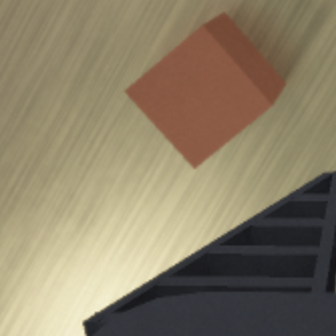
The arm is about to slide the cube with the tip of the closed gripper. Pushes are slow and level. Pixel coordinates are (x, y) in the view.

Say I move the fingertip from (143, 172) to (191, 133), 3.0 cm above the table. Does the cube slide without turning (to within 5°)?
No
